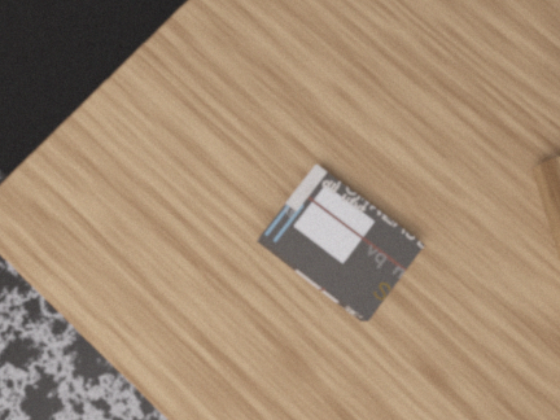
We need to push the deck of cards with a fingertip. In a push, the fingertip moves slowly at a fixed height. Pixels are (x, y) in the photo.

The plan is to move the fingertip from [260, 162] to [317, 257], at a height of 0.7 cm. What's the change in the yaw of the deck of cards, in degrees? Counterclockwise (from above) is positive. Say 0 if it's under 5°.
27
